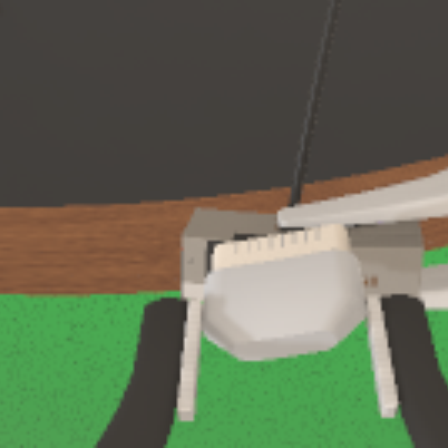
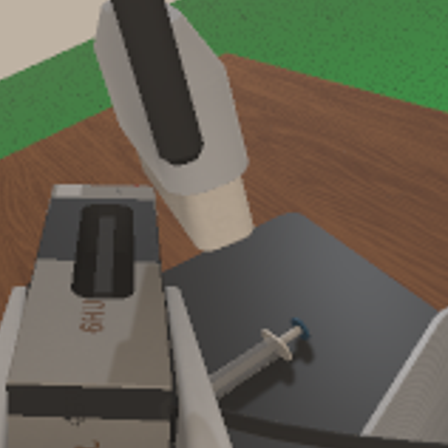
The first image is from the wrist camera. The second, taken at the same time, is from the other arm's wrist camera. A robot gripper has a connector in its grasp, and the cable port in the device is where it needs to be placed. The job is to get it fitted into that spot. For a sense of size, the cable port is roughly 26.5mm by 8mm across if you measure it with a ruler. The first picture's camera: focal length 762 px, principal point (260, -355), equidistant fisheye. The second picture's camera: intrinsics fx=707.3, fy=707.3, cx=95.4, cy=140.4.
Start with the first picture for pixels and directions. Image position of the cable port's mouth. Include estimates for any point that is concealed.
(280, 274)

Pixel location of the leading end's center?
(281, 246)

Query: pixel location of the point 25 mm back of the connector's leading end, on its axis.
(284, 339)

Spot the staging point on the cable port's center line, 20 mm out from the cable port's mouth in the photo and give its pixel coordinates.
(270, 322)

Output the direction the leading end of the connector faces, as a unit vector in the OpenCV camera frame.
[0.00, 0.00, 1.00]

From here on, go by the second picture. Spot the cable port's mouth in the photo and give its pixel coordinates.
(105, 245)

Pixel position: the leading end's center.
(192, 196)

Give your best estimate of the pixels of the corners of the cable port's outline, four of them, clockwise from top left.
(82, 203), (133, 205), (135, 300), (69, 298)

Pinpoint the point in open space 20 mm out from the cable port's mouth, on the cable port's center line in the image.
(107, 109)

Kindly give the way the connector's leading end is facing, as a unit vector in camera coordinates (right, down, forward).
[0.30, 0.85, 0.43]

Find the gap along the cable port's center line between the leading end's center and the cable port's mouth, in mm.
8.2 mm

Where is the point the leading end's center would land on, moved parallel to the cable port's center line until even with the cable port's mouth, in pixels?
(189, 249)

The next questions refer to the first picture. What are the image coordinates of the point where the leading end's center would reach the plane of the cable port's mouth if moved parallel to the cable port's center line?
(284, 229)

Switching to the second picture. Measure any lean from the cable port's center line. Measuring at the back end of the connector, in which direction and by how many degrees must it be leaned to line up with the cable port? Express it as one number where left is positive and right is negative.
-17°

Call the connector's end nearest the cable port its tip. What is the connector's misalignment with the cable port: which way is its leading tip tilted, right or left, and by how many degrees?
Right, 17 degrees

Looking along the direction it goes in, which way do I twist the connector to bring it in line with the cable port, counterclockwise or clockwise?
Twist it 15° clockwise.

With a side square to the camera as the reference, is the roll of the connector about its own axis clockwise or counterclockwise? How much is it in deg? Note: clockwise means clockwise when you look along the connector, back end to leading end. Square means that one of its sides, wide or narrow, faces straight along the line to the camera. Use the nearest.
Counterclockwise, 12°

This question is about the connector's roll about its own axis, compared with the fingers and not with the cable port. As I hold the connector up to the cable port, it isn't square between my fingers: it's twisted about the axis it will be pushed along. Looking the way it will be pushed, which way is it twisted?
Counterclockwise

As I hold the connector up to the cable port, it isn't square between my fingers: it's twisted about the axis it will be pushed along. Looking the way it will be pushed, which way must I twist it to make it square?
Clockwise

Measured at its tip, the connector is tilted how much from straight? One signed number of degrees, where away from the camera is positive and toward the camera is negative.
+8°

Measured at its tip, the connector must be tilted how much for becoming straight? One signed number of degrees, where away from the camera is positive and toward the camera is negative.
-8°

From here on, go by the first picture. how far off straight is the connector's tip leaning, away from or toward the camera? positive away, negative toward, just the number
-17°

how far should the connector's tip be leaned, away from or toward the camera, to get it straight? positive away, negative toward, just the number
+17°

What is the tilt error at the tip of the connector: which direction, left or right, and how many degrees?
Left, 9°

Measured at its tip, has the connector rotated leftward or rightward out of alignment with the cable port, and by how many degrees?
Leftward, 9°

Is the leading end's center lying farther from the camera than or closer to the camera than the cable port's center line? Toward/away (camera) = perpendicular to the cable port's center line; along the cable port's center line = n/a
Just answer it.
Closer

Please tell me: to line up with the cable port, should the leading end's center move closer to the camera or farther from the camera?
Farther
